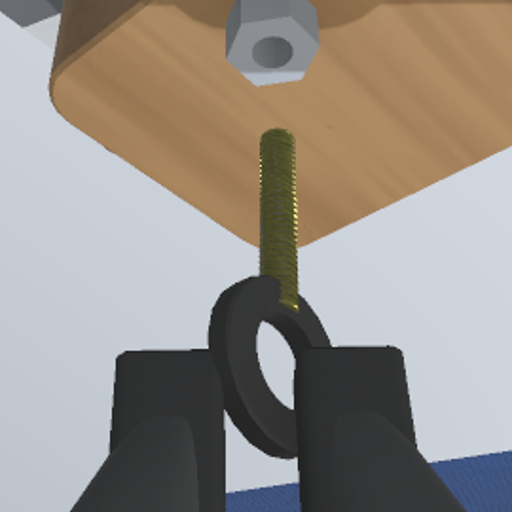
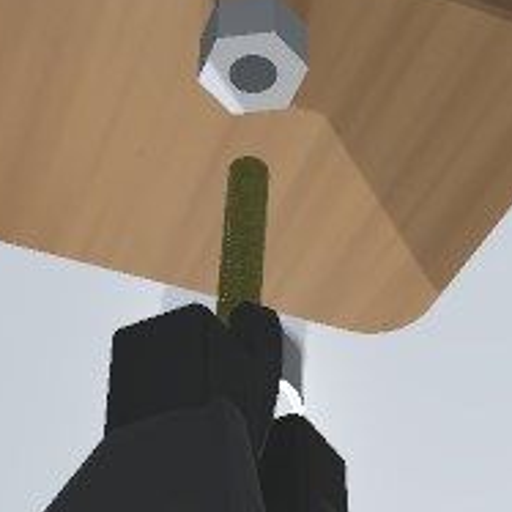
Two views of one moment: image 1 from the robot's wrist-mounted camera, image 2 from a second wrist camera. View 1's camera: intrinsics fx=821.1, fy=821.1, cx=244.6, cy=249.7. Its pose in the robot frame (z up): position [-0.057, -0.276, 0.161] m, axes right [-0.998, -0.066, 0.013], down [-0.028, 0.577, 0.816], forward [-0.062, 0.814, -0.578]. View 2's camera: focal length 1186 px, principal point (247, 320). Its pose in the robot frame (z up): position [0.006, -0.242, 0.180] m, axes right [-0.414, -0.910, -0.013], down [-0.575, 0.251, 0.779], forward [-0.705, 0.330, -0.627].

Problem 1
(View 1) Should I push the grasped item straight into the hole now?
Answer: Yes. It's lined up and straight, so push it straight in.
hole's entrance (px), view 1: (272, 52)
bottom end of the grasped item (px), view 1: (277, 138)
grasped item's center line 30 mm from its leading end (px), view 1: (279, 387)
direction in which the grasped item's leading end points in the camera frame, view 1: [0.02, -0.83, 0.55]
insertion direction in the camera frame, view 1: [-0.01, -0.82, 0.58]
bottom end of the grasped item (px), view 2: (249, 170)
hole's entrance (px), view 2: (252, 74)
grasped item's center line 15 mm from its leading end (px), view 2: (240, 288)
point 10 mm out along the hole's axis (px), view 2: (251, 140)
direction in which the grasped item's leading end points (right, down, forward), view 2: [0.05, -0.77, 0.64]
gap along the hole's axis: 1.39 cm
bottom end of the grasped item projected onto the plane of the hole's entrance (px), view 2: (250, 76)
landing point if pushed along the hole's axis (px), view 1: (273, 54)
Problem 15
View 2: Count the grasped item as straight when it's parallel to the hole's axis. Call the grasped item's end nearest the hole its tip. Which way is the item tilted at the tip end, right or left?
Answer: Right
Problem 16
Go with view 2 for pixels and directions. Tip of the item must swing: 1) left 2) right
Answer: 1
